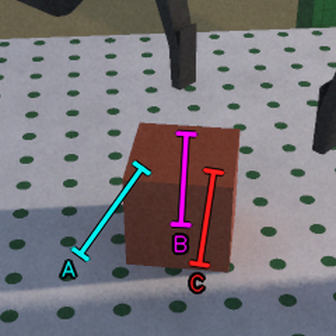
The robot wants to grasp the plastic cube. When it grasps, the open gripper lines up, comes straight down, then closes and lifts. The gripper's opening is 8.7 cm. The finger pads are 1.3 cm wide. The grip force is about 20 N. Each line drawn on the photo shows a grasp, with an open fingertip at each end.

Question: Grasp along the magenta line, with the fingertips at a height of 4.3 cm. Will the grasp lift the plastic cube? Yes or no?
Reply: Yes
